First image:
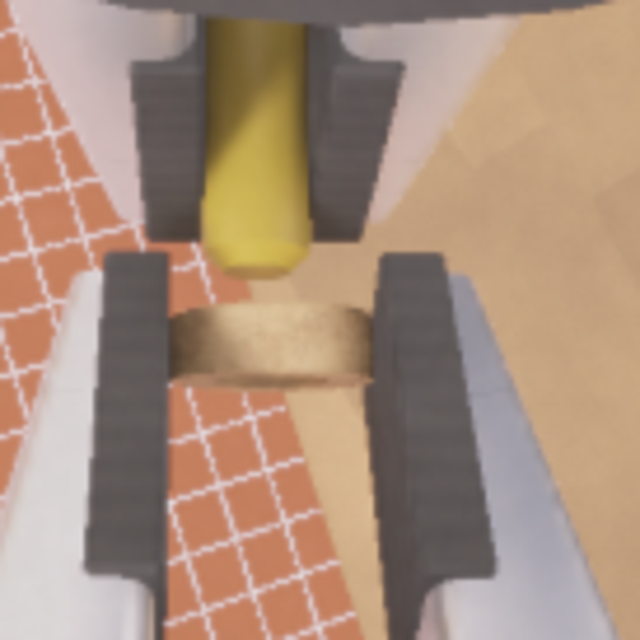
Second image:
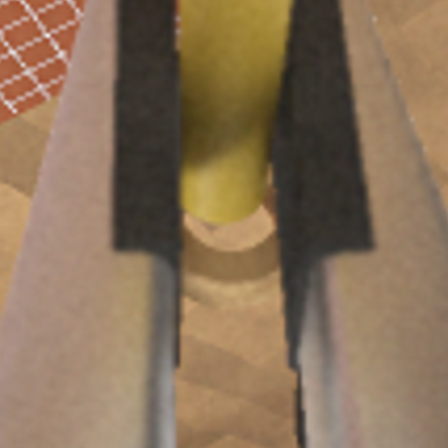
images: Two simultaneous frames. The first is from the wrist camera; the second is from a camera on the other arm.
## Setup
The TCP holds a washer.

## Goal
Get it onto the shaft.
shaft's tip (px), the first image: [256, 272]
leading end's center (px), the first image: [271, 316]
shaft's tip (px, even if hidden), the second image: [219, 193]
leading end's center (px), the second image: [230, 207]
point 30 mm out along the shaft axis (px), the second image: [207, 350]
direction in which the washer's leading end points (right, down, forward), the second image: [0.00, -0.56, -0.83]
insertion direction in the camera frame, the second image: [0.00, -0.63, -0.78]
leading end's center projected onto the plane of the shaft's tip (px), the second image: [231, 187]
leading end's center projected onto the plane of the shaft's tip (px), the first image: [270, 274]
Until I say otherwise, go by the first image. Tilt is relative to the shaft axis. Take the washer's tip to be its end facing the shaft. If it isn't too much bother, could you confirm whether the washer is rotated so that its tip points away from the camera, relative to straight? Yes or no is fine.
No
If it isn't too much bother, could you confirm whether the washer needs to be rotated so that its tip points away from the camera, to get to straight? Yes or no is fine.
Yes
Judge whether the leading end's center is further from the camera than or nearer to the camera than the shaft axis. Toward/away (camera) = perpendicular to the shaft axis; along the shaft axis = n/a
further
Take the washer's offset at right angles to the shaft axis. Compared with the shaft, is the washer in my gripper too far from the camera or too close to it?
It's too far from the camera.
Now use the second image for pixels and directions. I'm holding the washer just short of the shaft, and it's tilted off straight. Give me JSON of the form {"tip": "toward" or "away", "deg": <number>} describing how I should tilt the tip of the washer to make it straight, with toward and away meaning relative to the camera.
{"tip": "away", "deg": 5}
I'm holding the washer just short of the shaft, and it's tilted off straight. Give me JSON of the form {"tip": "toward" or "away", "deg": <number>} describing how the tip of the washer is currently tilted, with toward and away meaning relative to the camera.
{"tip": "toward", "deg": 5}
